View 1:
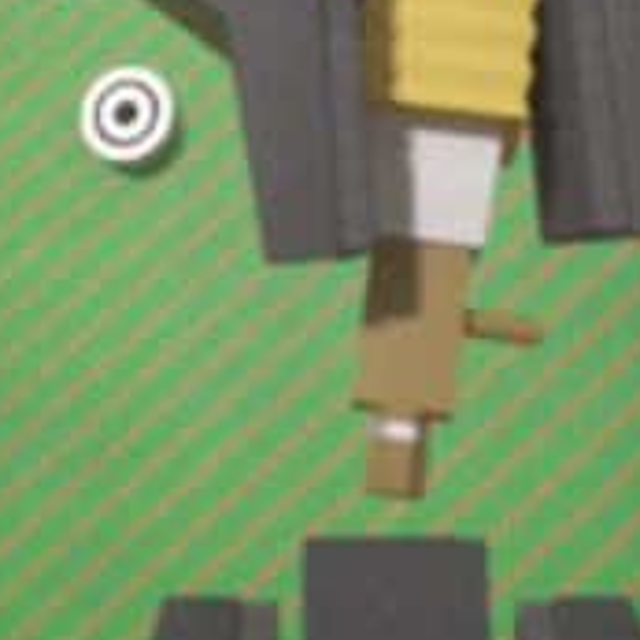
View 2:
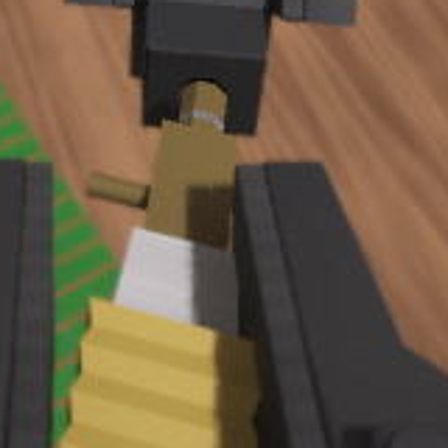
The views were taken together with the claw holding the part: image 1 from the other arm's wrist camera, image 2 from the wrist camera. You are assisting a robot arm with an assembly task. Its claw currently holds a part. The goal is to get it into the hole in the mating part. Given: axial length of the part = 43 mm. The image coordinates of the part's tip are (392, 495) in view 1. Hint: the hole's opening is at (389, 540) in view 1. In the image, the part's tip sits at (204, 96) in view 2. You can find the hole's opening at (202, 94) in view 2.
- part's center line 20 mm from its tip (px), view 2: (179, 282)
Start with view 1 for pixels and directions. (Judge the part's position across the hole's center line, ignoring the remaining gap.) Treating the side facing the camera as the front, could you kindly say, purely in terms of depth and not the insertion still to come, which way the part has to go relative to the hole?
Toward the back
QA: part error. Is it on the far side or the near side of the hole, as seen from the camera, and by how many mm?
Near side, 3 mm
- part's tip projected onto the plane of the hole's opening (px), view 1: (393, 538)
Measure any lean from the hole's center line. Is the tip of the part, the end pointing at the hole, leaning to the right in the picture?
No
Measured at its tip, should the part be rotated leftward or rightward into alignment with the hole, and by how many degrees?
Rightward, 8°
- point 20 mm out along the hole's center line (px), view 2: (209, 277)
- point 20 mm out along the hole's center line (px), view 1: (384, 266)
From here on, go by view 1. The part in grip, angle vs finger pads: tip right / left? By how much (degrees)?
13 degrees left
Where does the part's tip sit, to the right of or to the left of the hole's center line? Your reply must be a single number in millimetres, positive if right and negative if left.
0
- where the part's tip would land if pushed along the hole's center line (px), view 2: (203, 74)
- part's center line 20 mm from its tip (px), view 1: (422, 223)
